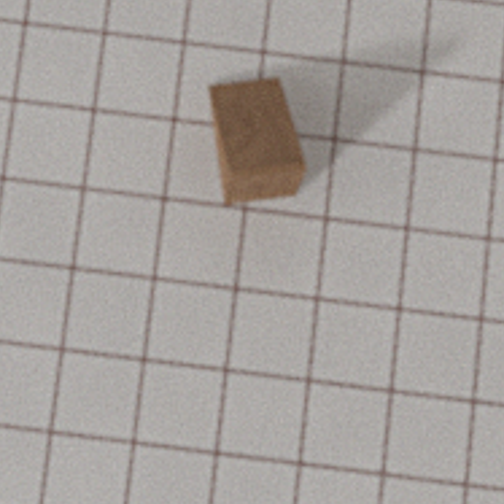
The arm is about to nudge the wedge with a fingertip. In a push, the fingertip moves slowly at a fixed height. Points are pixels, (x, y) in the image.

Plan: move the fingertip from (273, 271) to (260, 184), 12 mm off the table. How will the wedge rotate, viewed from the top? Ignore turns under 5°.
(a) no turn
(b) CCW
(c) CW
a
